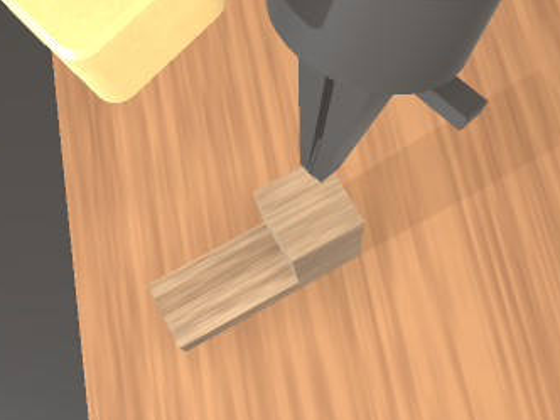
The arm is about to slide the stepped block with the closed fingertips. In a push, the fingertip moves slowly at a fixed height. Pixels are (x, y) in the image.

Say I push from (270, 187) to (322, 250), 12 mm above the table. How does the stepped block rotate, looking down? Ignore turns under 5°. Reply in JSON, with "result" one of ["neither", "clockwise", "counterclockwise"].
{"result": "clockwise"}
